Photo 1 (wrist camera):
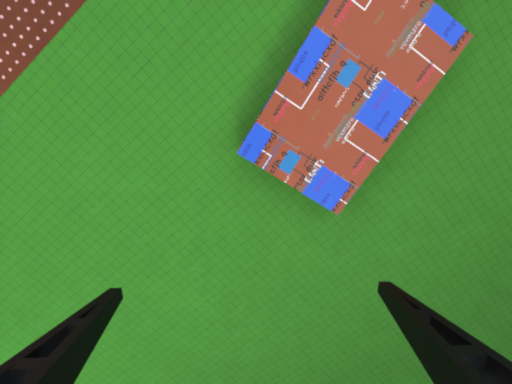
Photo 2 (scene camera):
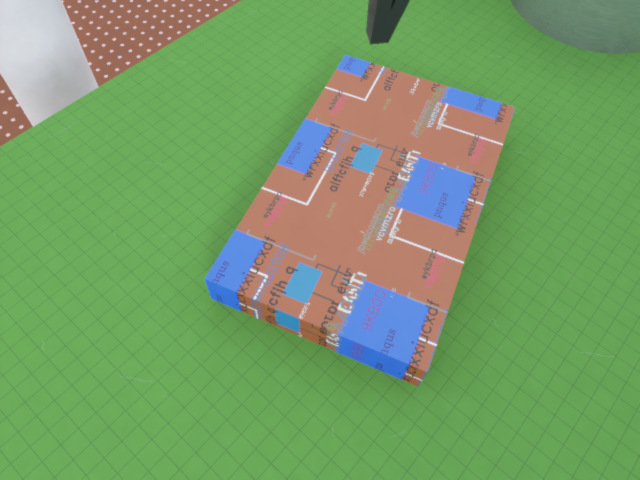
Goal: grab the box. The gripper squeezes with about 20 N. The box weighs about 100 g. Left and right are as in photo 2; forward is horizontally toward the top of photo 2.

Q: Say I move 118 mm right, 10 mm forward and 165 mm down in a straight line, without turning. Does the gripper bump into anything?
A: Yes
